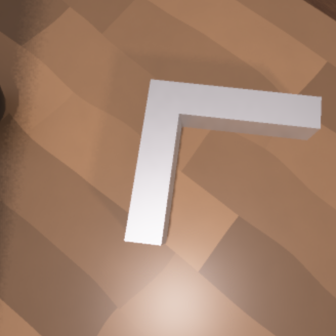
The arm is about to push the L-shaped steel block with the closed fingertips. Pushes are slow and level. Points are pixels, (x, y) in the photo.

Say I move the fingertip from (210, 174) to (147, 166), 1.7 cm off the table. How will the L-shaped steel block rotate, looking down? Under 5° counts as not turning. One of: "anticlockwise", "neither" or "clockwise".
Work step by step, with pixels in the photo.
In the photo, it goes mostly left.
The center of mass is at (200, 138).
The push's line passes below the center of mass.
Pushing left, below the center of mass, turns it clockwise.
Answer: clockwise
